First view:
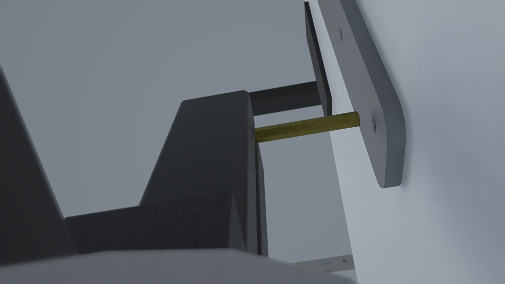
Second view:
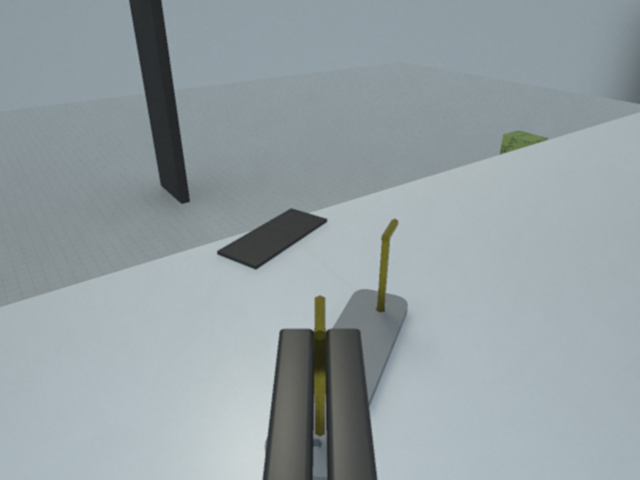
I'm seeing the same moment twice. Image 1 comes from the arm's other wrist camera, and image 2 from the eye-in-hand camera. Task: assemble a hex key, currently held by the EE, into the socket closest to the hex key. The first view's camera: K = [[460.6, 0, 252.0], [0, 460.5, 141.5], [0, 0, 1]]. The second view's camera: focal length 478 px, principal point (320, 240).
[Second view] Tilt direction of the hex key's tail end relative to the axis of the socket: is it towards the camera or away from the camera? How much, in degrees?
0°

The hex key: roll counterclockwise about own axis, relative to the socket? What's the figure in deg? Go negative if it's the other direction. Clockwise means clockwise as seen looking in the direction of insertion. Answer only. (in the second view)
22

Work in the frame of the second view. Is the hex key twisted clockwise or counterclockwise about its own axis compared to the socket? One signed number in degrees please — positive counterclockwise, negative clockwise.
22

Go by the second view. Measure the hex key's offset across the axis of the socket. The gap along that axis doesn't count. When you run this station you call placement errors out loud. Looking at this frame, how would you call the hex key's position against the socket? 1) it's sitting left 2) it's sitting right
2

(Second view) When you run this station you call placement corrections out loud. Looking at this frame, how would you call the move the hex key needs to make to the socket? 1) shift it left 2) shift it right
1

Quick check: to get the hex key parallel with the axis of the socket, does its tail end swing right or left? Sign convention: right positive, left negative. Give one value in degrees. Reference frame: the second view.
0

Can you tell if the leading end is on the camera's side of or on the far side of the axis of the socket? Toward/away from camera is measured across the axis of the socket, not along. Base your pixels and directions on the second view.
far side

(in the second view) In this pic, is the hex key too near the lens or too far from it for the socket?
Too far
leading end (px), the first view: (358, 118)
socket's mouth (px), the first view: (373, 124)
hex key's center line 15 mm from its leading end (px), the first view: (304, 127)
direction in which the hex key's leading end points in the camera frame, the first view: [0.98, -0.16, -0.07]
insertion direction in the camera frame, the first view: [0.98, -0.16, -0.07]
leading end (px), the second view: (320, 432)
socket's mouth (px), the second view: (315, 443)
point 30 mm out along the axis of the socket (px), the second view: (315, 383)
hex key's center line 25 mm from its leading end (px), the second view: (320, 382)
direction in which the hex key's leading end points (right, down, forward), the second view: [0.00, 0.88, 0.48]
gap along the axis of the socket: 3.5 mm
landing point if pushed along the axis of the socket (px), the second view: (320, 438)
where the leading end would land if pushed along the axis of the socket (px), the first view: (371, 116)

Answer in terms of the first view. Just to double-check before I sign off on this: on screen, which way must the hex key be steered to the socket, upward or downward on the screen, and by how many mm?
Downward, 2.3 mm

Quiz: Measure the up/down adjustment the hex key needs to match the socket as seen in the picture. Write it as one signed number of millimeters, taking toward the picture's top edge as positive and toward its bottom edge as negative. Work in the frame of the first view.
-2.3 mm
